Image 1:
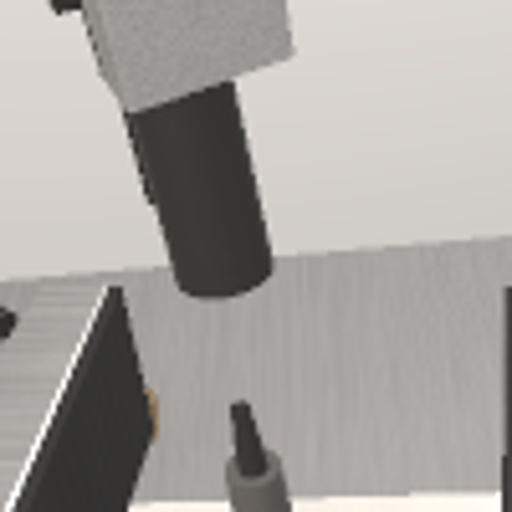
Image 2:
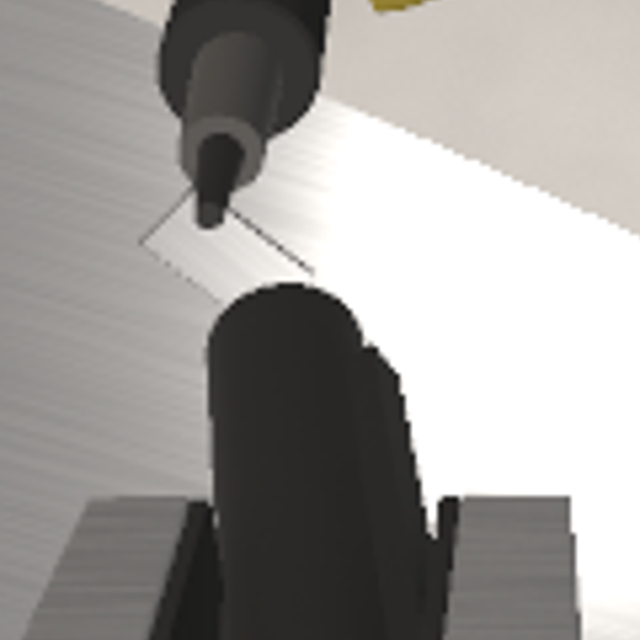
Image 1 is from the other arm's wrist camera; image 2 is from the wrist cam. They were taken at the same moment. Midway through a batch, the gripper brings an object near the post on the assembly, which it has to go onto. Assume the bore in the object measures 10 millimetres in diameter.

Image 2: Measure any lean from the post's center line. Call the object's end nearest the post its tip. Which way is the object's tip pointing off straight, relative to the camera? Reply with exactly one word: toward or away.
away
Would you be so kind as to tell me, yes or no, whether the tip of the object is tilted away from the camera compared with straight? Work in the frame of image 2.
Yes
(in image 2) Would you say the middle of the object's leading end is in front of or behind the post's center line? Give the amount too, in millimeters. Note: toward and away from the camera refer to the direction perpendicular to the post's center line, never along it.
Behind, 1.9 mm
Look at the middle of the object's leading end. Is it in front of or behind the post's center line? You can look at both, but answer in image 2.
Behind
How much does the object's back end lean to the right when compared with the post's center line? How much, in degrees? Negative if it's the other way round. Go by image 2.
7
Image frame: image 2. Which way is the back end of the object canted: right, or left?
It's canted right.
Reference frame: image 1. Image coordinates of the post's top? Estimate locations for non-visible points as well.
(240, 407)
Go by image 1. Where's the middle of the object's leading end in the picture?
(226, 274)
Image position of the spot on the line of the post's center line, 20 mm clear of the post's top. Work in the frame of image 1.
(214, 285)
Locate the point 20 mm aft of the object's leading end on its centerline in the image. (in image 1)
(190, 130)
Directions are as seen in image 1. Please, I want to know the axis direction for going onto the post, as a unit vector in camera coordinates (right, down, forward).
[0.01, 0.74, 0.67]
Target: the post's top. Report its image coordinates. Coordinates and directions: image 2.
(208, 216)
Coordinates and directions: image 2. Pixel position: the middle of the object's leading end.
(285, 349)
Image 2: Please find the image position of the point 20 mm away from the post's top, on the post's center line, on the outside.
(183, 346)
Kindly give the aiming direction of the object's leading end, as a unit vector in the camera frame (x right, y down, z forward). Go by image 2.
[-0.20, -0.67, 0.72]
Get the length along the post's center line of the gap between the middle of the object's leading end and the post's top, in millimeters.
15.6 mm
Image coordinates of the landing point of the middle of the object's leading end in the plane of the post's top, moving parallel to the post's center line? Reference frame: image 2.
(297, 248)
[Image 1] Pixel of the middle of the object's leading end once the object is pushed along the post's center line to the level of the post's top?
(244, 367)
